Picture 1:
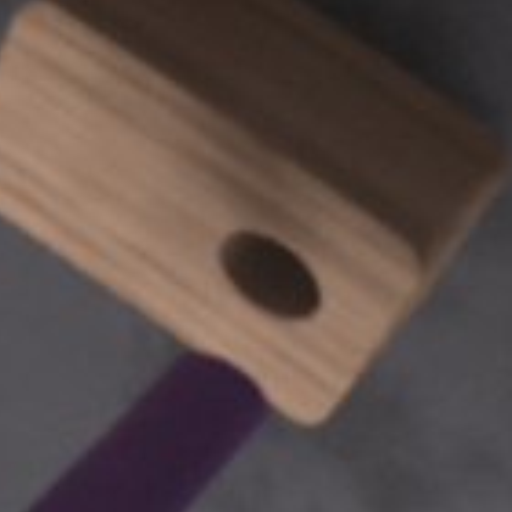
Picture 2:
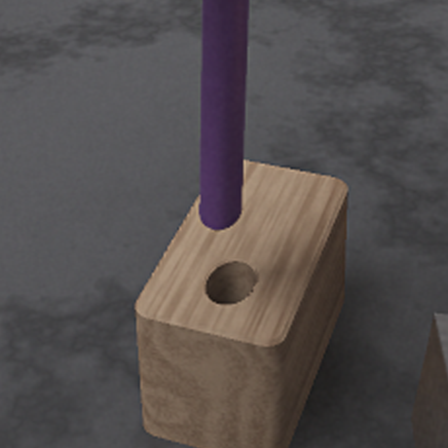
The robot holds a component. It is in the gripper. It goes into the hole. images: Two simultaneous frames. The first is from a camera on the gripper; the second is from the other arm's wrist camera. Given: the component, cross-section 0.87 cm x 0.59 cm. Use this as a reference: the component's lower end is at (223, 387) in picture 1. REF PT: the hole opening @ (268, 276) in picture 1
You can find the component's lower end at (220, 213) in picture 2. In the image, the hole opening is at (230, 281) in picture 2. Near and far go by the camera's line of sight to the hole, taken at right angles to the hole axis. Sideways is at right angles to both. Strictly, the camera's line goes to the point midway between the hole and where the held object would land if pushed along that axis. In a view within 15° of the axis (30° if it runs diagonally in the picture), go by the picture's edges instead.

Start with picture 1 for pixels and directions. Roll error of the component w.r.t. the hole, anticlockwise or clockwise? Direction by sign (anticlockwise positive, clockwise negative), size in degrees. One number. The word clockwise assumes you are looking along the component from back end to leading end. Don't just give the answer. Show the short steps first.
Across its leading end, its midline runs from (181, 363) to (265, 411)
Matched to the hole, that would run from (183, 359) to (262, 415)
So it's rolled about 8° anticlockwise
Answer: 8
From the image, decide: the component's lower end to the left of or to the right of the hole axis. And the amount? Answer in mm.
3.5 mm right
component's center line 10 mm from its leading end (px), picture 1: (165, 448)
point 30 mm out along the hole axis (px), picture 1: (93, 458)
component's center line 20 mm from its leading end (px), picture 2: (223, 92)
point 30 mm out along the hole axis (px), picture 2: (227, 109)
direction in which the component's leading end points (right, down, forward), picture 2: [0.00, 0.88, 0.48]
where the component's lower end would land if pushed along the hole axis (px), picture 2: (222, 296)
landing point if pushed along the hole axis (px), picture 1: (301, 301)
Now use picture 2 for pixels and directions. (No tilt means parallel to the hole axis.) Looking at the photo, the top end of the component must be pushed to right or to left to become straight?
left
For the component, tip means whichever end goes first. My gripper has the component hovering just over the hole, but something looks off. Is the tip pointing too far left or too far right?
Too far left.
